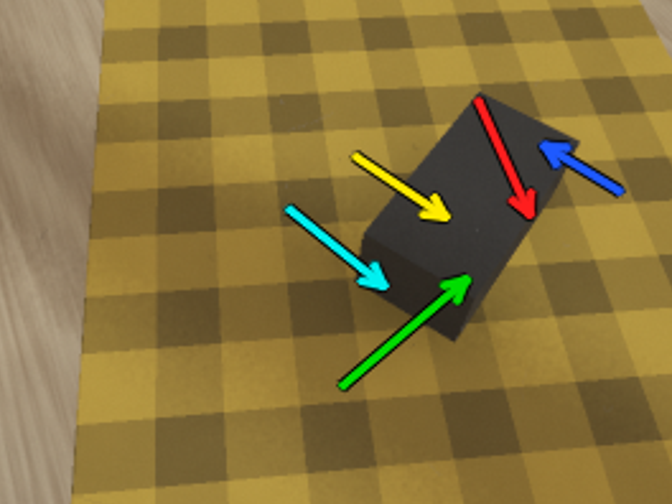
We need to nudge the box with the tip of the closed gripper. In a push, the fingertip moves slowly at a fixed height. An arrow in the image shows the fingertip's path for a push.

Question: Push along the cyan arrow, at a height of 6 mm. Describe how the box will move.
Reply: It slides, and turns counterclockwise by about 20° (seen from above).
